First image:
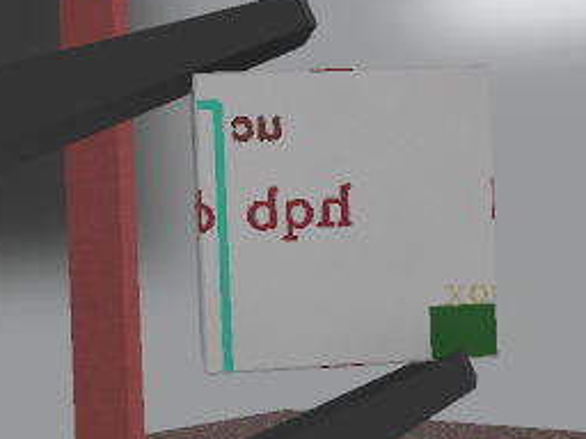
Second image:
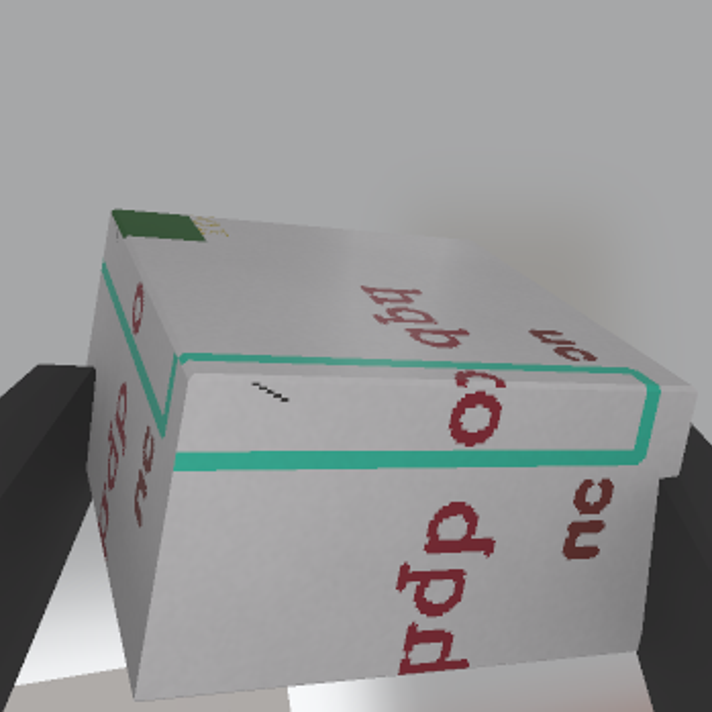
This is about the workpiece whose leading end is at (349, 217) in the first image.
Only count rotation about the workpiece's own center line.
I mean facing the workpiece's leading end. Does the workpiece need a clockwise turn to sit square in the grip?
no
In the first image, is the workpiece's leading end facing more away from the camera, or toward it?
toward
